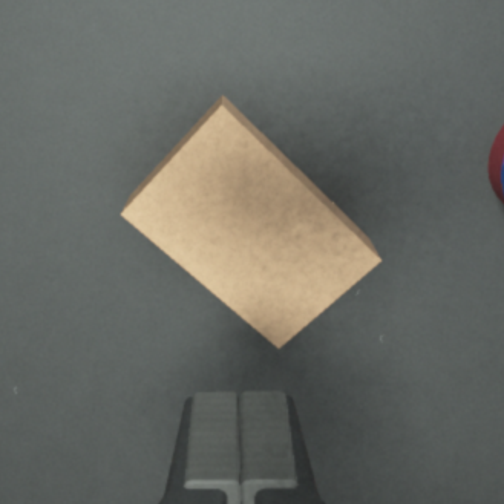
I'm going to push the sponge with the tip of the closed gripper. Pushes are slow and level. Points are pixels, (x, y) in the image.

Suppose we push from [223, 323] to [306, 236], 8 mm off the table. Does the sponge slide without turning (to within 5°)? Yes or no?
No
